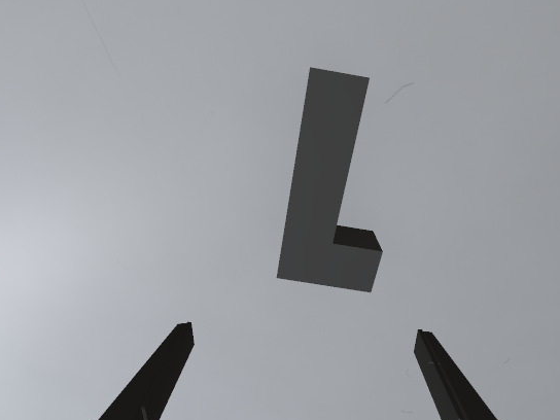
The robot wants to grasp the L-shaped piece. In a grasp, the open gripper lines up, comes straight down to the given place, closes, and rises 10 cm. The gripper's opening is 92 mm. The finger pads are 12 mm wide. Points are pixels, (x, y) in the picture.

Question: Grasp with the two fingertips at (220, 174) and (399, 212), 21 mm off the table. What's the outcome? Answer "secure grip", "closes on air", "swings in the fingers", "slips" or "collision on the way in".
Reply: secure grip
